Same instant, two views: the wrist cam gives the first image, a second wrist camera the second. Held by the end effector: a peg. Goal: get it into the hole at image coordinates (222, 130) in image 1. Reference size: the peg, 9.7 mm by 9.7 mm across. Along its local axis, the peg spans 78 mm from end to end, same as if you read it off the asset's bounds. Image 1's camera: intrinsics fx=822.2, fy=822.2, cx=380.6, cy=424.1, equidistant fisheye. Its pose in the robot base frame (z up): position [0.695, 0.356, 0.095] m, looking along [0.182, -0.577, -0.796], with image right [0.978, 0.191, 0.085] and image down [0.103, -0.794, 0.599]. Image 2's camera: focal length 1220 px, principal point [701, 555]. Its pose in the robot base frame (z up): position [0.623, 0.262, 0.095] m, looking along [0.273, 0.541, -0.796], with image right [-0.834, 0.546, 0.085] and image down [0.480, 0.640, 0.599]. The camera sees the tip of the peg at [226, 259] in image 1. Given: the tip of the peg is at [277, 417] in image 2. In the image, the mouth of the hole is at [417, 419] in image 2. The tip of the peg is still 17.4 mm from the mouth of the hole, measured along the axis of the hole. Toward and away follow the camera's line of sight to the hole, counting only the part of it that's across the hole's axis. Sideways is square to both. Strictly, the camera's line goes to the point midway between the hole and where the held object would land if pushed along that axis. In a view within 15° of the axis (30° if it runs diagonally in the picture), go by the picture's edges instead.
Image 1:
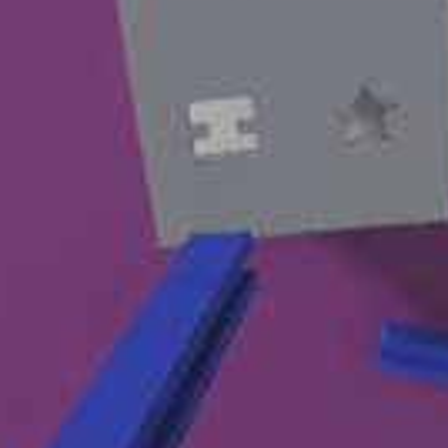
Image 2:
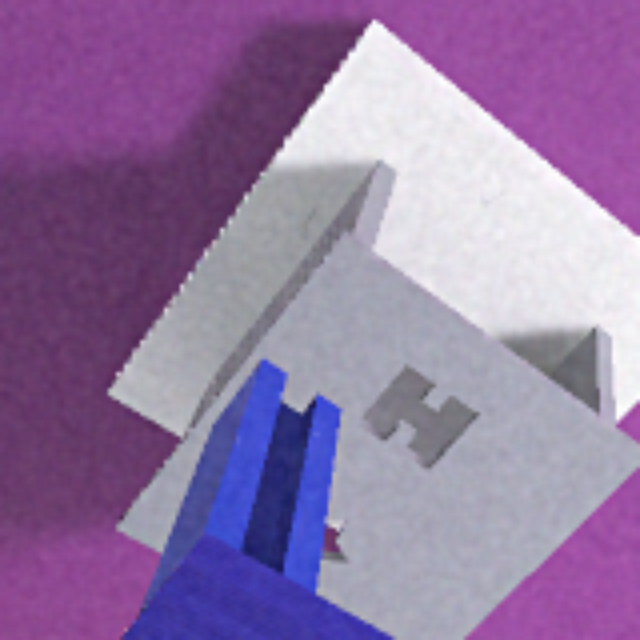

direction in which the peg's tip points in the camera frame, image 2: [-0.21, -0.45, 0.87]

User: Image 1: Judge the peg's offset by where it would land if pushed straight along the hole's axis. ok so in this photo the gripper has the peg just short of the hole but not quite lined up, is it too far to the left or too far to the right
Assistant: too far to the right

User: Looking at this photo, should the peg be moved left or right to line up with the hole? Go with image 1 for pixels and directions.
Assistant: It should be moved left.
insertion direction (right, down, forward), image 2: [-0.09, -0.60, 0.80]
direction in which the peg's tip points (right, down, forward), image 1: [0.12, -0.62, 0.77]
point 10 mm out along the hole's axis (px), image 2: [409, 461]
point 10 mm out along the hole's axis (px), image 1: [216, 148]

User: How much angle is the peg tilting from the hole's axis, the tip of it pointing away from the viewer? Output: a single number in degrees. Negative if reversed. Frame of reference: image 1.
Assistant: -5

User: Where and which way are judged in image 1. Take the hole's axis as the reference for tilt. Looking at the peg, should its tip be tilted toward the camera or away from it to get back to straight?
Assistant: away
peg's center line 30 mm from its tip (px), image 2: [245, 537]

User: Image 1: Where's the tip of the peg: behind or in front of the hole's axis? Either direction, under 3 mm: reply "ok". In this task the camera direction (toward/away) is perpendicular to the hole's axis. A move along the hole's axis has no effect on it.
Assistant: behind

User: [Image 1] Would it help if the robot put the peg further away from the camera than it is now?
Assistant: No
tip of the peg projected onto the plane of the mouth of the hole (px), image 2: [305, 343]
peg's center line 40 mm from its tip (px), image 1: [136, 413]
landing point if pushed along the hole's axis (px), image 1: [233, 217]

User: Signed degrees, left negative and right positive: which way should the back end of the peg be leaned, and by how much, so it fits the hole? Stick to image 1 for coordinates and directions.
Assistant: +11°

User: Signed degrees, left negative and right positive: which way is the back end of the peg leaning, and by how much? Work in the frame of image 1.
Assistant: -11°
